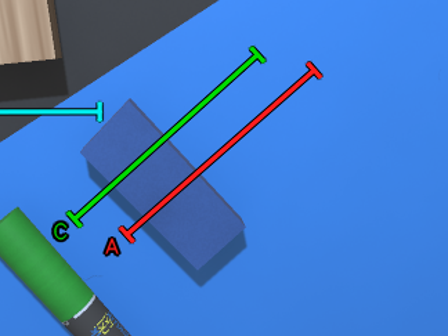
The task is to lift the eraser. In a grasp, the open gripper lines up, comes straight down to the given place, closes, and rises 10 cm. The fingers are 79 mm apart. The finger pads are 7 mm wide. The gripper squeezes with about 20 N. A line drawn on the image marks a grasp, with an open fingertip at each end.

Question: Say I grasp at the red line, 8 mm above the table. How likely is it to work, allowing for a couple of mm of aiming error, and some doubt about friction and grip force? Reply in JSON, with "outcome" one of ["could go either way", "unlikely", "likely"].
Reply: {"outcome": "likely"}
